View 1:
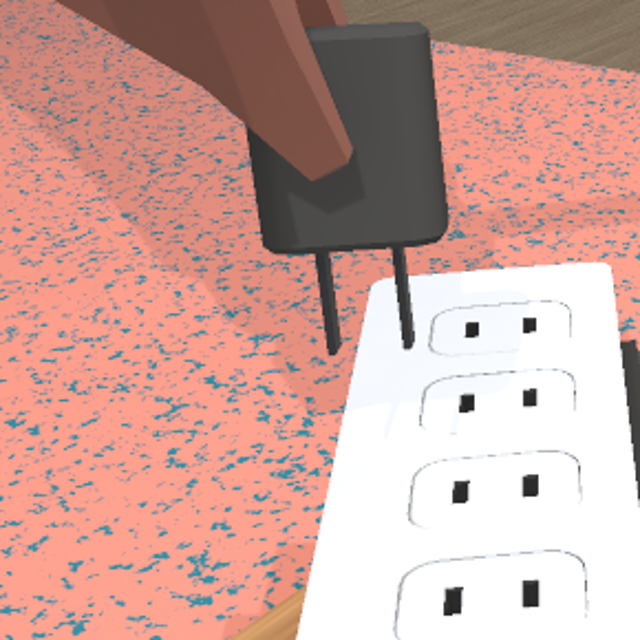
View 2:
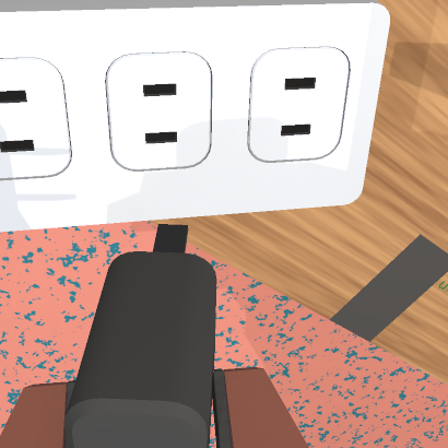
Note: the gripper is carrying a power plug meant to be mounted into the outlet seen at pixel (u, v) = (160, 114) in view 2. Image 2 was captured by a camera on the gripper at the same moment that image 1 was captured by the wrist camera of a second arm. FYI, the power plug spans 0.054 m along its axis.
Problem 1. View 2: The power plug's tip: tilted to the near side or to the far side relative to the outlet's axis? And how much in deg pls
Far side, 2 degrees
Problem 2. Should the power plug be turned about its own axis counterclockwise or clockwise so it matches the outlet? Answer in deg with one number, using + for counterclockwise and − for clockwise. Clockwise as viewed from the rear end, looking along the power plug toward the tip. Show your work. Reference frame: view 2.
Across its tip, its midline runs from [159, 249] to [188, 250]
Matched to the outlet, that would run from [159, 249] to [188, 250]
So it's rolled about 0°
Answer: 0
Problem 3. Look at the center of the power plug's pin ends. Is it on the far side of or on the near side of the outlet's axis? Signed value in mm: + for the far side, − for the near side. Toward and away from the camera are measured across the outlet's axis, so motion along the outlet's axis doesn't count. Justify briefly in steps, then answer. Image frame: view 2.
View 2: tip at [173, 250], outlet at [160, 114]
View 1: tip at [372, 348], outlet at [495, 488]
Let g be the gap along the axis, d the offset away from view 2's camera, and s the offset to the right in view 2
s ≈ -2.7 mm
In view 2 it looks 29.2 mm out along the axis: 0.44 g + 0.9 d + 0.02 s = 29.2
In view 1 it looks 26.9 mm out along the axis: 0.86 g - 0.03 d - 0.52 s = 26.9
Solving: g = 30.3 mm, d = 17.7 mm
Answer: 17.7
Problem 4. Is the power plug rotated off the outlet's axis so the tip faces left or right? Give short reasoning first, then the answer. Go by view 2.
Tip at [173, 250]
30 mm back along its center line: [157, 353]
If it were straight, that would be at [191, 352]
The difference has a component of 33.9 px left
At about 5.66 px/mm, that's 33.9 / 5.66 = 6.0 mm
Its rear end leans asin(6.0 / 30) = 12° that way, so its tip points right
Answer: Right
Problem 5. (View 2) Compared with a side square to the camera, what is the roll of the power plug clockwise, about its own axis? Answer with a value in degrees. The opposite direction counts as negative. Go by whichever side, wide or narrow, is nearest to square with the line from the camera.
-8
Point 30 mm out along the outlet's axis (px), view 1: [476, 342]
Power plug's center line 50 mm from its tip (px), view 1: [335, 54]
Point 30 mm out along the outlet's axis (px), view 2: [173, 178]
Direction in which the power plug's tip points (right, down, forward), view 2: [0.03, -0.53, 0.85]
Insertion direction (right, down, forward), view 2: [-0.18, -0.53, 0.83]
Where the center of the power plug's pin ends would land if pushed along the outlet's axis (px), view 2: [161, 177]
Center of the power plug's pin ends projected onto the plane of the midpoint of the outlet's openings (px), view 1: [397, 496]
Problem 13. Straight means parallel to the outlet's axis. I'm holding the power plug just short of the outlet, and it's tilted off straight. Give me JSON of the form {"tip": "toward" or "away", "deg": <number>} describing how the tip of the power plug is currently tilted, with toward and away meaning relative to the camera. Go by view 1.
{"tip": "toward", "deg": 12}
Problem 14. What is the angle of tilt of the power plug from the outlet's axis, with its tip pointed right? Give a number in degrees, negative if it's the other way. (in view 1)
-2
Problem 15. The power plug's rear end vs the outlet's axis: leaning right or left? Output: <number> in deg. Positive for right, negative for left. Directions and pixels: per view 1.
2
